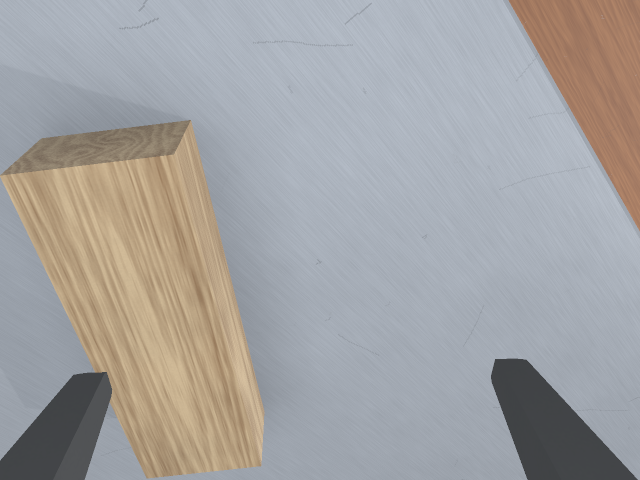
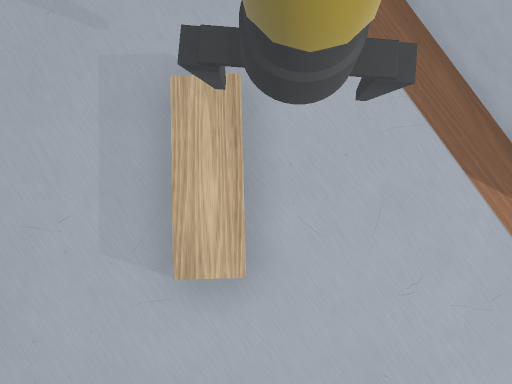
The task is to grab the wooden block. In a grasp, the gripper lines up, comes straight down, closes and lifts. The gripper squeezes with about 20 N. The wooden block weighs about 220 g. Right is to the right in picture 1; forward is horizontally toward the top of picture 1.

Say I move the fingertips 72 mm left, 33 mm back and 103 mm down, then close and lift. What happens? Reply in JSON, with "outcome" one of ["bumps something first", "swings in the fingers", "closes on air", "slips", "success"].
{"outcome": "success"}
